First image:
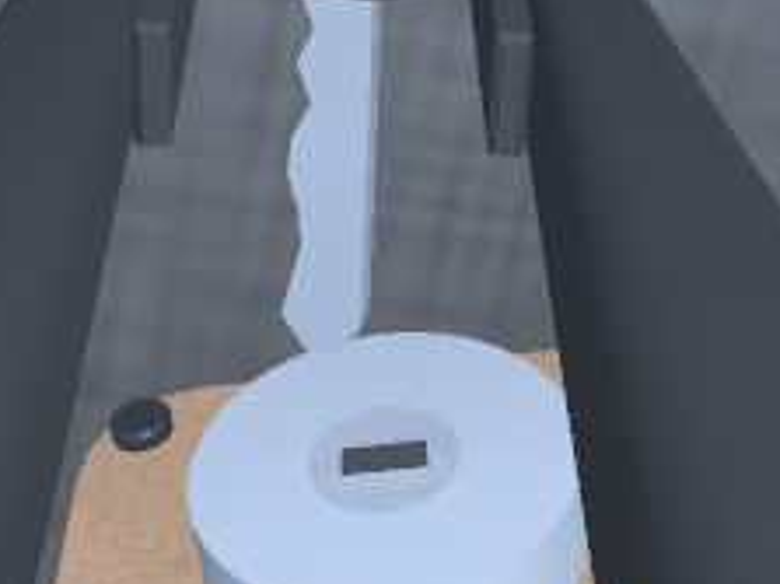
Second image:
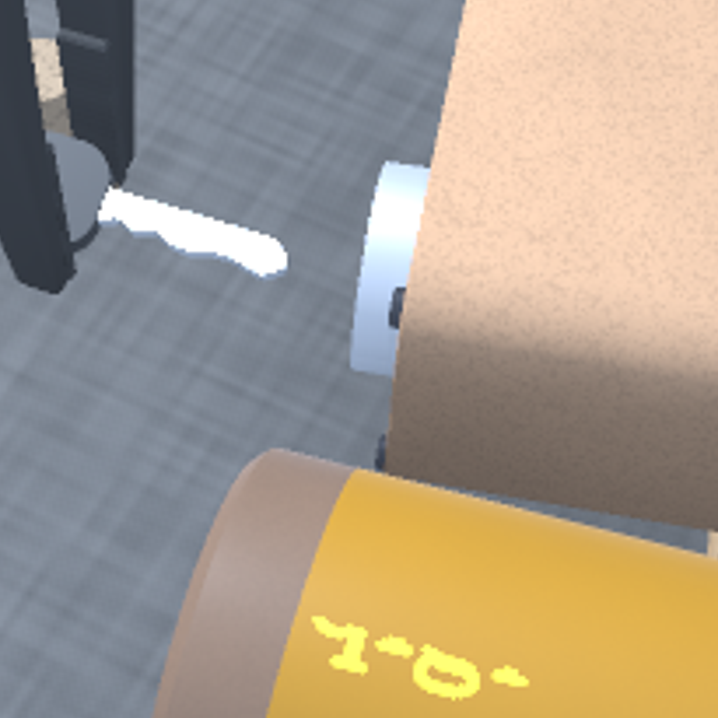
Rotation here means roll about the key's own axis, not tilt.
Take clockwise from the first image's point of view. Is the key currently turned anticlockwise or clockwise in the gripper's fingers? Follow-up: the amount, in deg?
16° clockwise

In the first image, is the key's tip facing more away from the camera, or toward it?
Away

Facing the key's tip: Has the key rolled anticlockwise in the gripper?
Yes
